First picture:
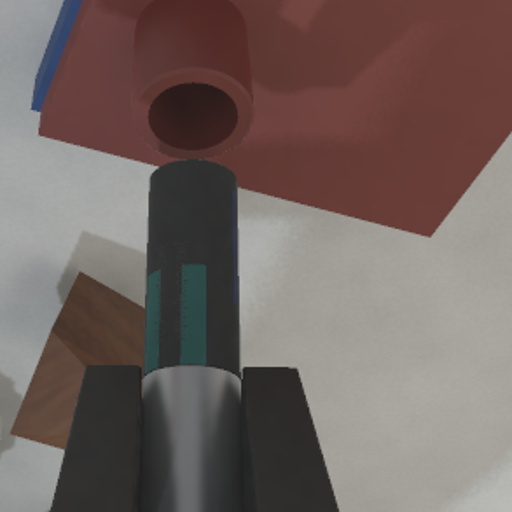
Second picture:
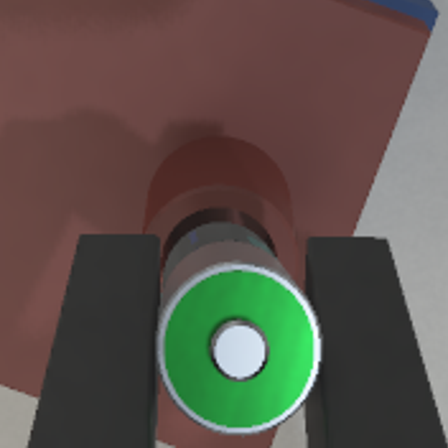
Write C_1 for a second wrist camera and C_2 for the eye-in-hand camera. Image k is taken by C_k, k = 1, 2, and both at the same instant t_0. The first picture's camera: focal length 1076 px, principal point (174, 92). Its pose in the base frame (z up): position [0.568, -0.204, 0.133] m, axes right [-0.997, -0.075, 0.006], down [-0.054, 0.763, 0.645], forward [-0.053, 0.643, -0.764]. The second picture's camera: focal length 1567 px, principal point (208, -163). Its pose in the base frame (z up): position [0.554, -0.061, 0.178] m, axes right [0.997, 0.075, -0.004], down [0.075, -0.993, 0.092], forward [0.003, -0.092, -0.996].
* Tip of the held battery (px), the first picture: (193, 179)
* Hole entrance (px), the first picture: (193, 117)
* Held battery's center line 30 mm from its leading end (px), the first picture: (191, 431)
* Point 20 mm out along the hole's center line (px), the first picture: (196, 236)
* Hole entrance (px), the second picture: (219, 264)
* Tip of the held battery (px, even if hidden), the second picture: (221, 281)
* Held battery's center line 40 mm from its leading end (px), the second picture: (236, 340)
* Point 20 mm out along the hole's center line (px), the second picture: (219, 351)
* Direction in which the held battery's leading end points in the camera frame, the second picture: [-0.02, 0.18, 0.98]
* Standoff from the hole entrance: 9.1 mm
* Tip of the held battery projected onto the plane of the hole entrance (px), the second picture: (220, 246)
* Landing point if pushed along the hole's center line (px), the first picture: (191, 127)
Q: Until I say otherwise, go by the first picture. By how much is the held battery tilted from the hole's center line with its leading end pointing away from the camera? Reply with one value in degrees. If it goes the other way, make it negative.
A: -16
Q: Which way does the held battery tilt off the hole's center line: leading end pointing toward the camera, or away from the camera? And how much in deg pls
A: Toward, 16°
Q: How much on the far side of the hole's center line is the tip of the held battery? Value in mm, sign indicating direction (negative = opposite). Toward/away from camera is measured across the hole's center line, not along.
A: 1.8
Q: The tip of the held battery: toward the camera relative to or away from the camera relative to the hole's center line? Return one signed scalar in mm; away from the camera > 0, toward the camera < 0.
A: 1.8
